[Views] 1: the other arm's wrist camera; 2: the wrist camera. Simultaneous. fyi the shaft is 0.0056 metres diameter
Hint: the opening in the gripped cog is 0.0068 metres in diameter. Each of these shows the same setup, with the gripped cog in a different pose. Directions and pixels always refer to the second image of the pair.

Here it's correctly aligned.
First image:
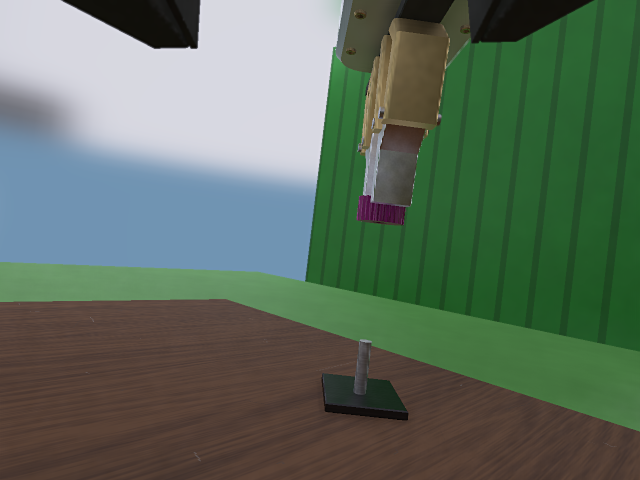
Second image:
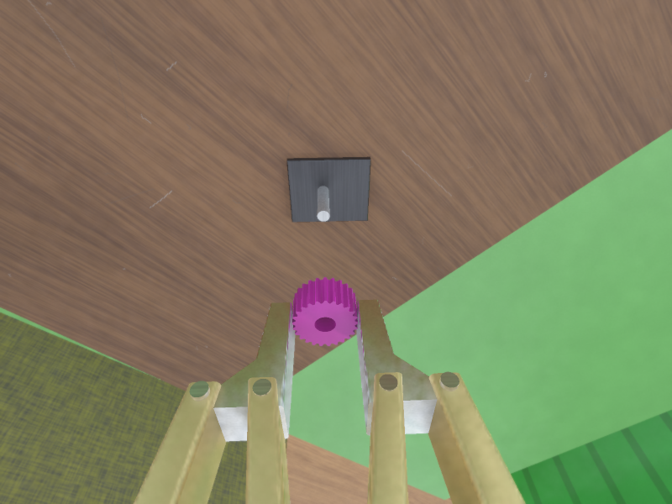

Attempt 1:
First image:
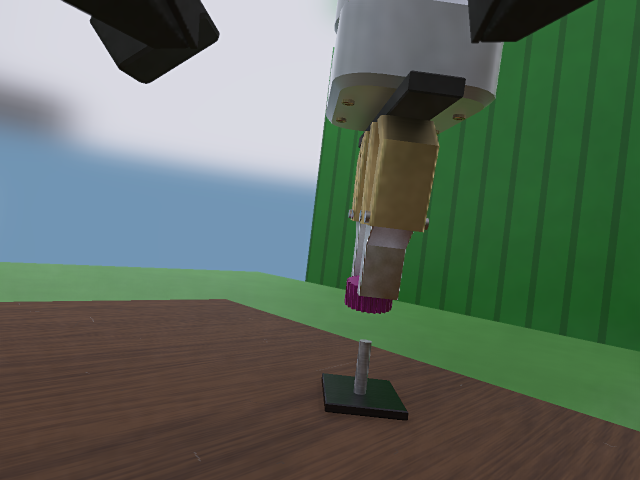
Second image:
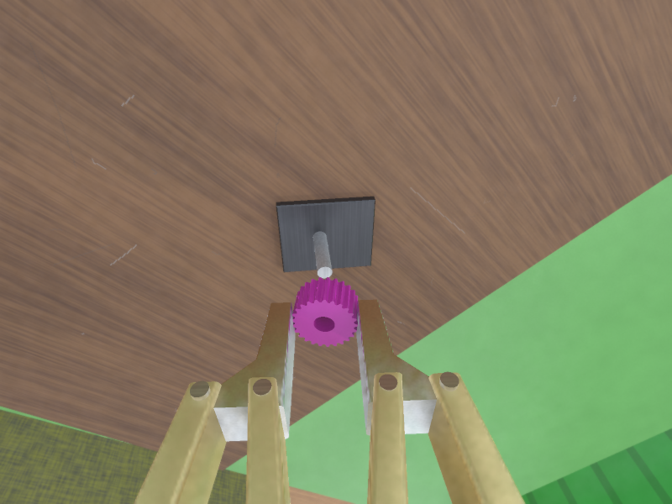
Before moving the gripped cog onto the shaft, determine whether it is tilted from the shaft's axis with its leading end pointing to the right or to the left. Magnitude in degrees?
right, 11.1°
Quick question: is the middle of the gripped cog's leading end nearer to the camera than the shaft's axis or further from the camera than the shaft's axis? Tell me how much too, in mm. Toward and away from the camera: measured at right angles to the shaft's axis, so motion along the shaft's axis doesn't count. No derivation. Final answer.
nearer, 1.1 mm
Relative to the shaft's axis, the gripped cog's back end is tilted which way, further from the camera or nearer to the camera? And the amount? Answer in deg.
nearer, 2.4°
